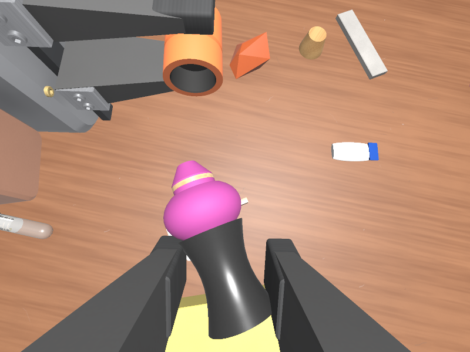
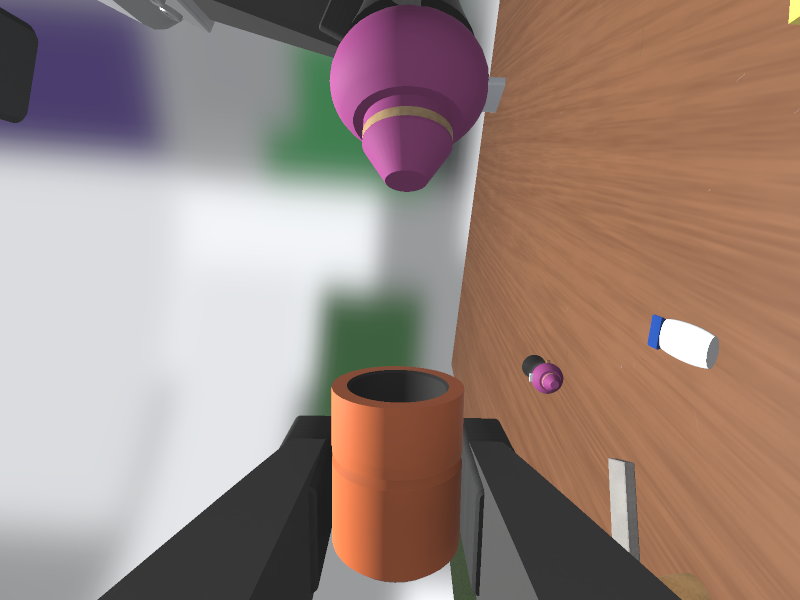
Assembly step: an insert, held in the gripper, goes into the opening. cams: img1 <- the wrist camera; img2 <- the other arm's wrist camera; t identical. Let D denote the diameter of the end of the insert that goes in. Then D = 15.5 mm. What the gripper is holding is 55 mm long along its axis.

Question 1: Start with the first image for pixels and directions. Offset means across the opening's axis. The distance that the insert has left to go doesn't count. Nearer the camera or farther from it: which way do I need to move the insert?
Nearer the camera.
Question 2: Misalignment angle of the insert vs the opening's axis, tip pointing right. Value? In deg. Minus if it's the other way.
-20
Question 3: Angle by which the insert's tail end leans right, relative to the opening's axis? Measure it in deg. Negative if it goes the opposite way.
20
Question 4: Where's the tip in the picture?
(186,164)
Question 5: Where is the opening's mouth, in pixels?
(193,79)
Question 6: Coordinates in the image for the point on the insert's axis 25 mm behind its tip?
(210,228)
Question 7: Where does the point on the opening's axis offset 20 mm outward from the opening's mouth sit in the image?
(192,124)
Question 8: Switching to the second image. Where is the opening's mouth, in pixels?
(397,384)
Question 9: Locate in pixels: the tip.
(406,181)
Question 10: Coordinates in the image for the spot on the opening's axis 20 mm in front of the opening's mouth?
(399,275)
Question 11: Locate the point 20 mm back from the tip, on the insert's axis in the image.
(409,80)
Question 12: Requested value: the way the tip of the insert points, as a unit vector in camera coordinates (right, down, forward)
[-0.03, 0.97, -0.24]
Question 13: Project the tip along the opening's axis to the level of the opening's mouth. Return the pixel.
(402,388)
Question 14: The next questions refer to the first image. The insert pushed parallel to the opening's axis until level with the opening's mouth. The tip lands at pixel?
(188,81)
